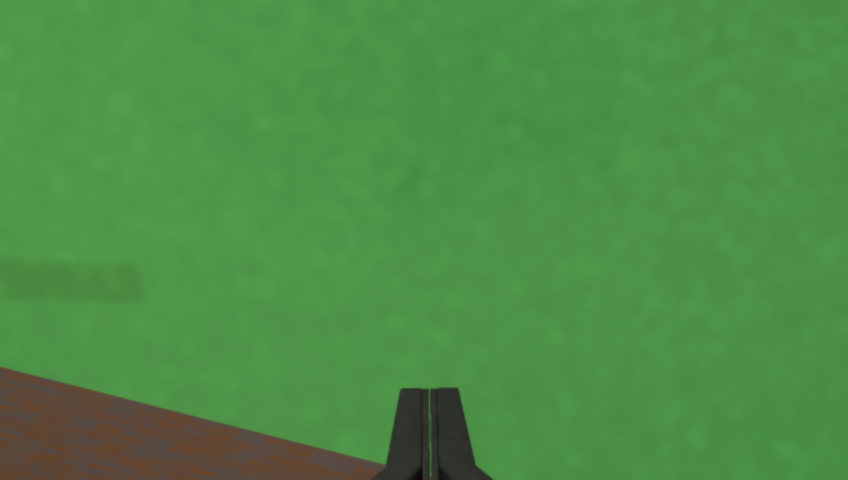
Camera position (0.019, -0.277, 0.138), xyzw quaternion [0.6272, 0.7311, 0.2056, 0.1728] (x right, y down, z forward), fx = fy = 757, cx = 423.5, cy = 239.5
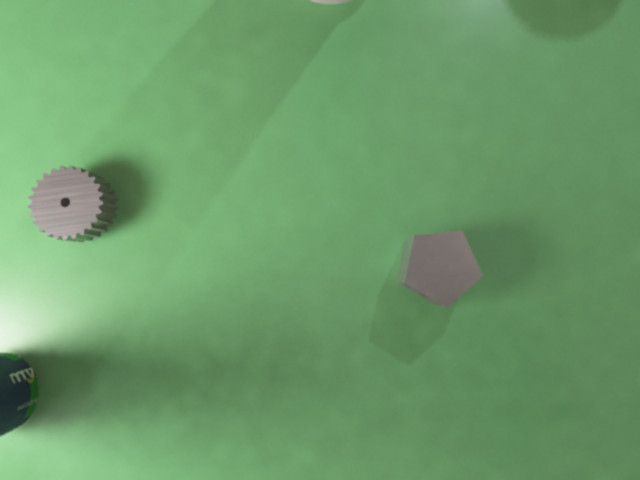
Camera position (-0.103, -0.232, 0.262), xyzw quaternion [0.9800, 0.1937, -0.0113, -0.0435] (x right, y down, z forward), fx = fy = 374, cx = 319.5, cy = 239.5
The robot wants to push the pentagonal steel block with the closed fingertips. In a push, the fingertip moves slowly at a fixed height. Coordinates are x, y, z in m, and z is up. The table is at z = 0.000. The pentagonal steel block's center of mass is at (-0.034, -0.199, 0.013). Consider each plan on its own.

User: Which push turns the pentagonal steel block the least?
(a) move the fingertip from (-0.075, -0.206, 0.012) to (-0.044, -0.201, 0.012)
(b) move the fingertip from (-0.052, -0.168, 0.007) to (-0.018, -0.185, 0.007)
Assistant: (a)

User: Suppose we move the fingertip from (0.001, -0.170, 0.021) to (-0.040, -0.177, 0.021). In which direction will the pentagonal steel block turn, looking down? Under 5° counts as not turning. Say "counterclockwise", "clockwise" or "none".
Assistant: counterclockwise

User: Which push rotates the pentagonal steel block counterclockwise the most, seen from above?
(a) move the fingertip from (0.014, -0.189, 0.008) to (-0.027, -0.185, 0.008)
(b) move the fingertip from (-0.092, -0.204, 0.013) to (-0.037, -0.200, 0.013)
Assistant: (a)

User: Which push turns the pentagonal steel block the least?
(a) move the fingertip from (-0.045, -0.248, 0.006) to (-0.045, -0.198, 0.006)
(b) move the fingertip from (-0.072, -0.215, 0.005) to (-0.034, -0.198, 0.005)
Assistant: (b)
